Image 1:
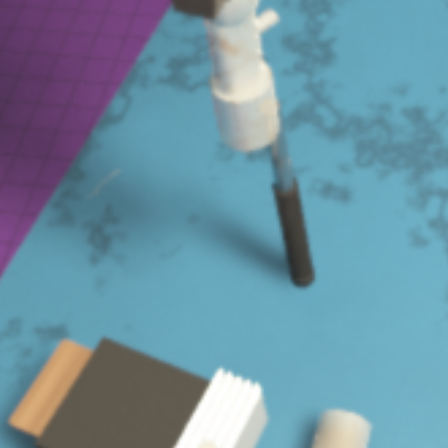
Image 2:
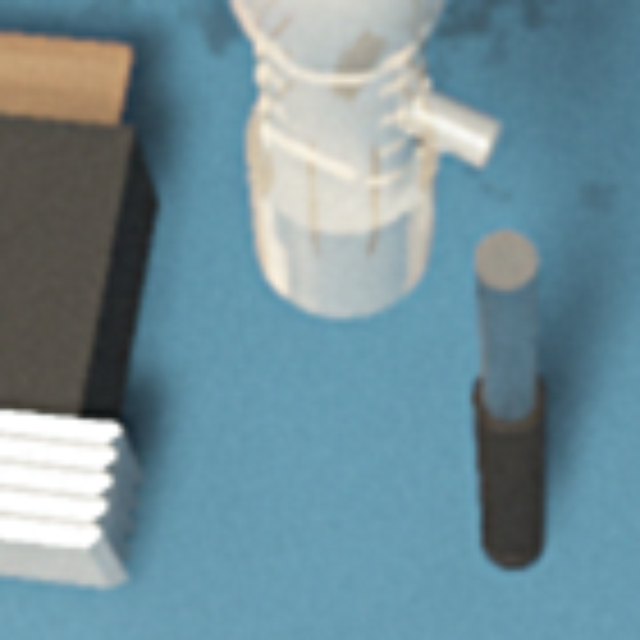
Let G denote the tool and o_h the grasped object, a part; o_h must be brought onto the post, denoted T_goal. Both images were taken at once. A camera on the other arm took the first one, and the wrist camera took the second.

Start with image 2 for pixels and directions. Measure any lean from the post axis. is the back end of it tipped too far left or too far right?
right
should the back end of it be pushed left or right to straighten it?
left
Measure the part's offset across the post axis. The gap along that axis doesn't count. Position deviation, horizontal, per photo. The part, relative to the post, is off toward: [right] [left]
Left
